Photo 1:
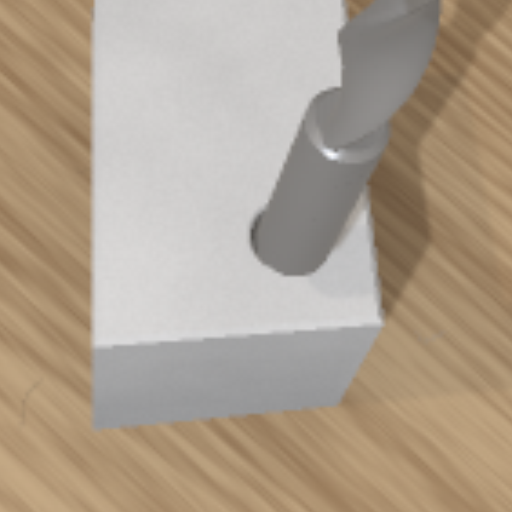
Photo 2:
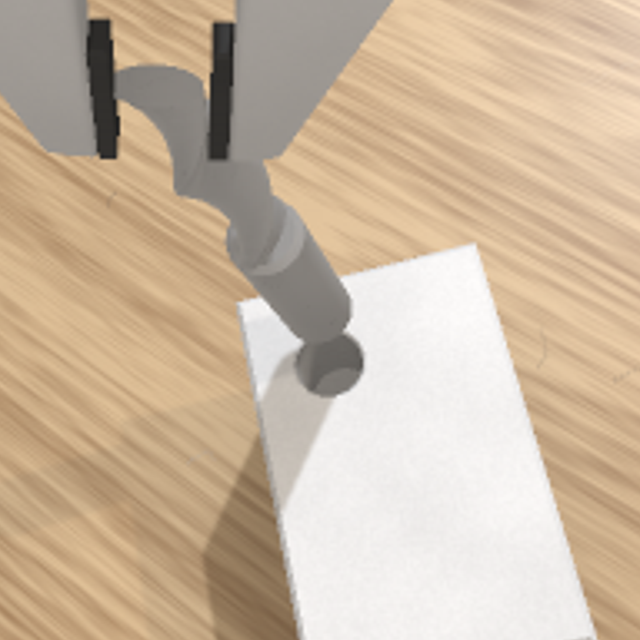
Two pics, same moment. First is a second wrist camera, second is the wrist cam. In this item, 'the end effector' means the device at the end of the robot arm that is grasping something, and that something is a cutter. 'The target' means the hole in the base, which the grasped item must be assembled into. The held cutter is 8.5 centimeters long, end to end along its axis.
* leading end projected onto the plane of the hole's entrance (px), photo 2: [327, 331]
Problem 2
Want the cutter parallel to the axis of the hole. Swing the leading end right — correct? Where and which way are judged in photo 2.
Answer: no
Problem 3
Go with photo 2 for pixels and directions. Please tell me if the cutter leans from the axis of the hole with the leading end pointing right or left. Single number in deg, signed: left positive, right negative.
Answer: -5
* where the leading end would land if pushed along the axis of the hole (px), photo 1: [284, 267]
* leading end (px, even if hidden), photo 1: [292, 244]
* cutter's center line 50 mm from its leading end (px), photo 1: [371, 73]
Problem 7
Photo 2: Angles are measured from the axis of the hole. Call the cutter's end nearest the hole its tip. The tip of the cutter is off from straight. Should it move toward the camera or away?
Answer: toward
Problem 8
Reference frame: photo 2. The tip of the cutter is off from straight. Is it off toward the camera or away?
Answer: away
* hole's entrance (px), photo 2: [328, 362]
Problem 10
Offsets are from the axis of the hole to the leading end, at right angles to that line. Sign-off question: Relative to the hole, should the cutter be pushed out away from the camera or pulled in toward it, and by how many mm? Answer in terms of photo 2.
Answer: In toward the camera, 6 mm
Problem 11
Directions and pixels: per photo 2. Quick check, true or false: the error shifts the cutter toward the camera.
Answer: False
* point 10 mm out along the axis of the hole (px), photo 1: [295, 209]
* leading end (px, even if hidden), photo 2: [319, 311]
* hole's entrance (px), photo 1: [288, 234]
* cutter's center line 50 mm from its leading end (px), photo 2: [241, 204]
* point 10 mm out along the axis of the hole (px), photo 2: [320, 343]
